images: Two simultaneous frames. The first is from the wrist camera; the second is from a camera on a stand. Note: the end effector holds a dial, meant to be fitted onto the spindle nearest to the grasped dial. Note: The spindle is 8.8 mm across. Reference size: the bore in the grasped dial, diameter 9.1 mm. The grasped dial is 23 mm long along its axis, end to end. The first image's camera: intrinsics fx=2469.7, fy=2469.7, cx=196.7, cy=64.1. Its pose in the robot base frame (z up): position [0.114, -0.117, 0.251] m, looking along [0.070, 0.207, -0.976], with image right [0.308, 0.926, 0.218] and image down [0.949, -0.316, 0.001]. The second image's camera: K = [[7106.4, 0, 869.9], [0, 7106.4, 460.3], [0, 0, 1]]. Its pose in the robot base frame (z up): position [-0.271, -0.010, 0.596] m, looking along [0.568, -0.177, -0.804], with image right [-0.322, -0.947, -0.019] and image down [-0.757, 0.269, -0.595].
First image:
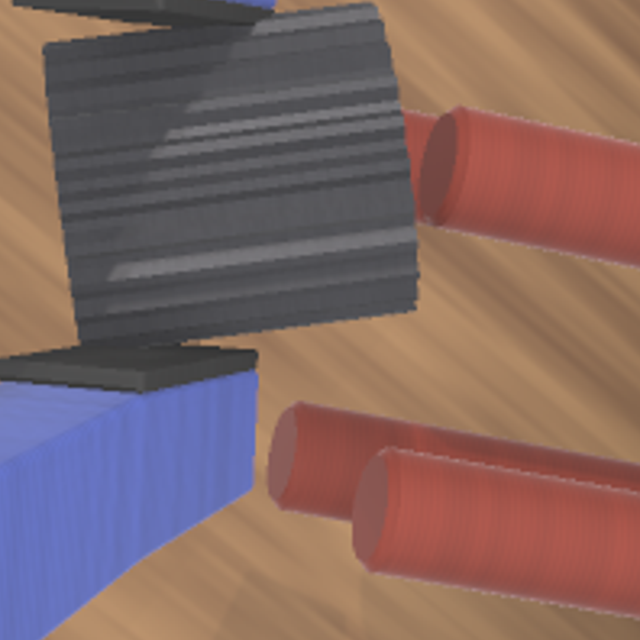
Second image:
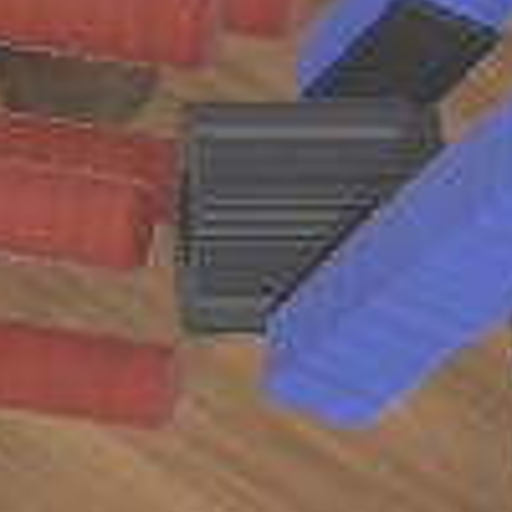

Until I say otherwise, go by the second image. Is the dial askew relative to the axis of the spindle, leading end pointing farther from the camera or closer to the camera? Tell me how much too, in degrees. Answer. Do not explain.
closer, 20°
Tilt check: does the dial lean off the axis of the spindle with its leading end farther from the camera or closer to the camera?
closer
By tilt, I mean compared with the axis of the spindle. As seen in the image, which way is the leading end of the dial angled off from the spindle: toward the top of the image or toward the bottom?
bottom
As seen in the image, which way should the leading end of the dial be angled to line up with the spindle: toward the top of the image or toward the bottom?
top
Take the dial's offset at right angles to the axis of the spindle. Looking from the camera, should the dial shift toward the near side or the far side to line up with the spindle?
Far side
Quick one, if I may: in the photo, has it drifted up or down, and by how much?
Up, 1.5 mm
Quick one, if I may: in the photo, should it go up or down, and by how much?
Down, 1.5 mm
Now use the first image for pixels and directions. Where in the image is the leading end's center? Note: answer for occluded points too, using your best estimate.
(392, 156)
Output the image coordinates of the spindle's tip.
(437, 164)
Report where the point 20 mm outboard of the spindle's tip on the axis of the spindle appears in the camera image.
(164, 107)
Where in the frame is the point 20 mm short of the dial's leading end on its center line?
(103, 193)
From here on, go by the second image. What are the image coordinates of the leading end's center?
(185, 217)
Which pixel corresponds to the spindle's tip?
(144, 228)
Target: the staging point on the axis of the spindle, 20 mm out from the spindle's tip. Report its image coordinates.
(355, 260)
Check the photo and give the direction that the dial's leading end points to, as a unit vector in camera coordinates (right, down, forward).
[-0.98, 0.01, -0.22]
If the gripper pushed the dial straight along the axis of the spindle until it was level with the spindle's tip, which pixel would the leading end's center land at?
(142, 211)
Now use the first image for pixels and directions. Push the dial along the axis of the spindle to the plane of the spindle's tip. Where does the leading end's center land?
(448, 168)
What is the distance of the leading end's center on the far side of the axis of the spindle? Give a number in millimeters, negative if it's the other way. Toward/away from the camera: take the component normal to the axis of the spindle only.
-2.4
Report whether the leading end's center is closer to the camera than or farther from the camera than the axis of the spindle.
closer
